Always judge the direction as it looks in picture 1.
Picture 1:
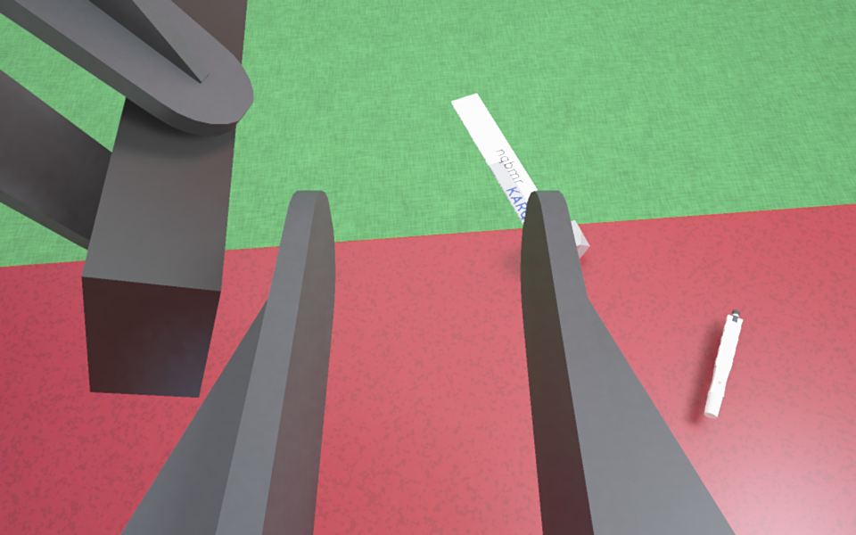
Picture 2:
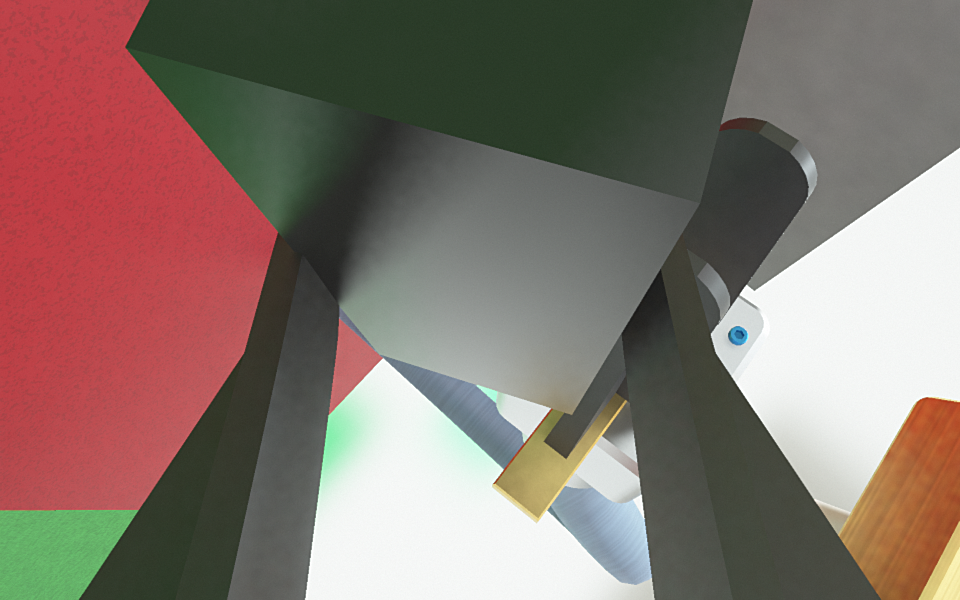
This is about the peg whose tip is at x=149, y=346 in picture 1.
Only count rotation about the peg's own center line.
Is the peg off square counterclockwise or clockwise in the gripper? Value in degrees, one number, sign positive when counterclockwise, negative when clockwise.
+18
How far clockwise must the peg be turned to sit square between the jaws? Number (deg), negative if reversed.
+18
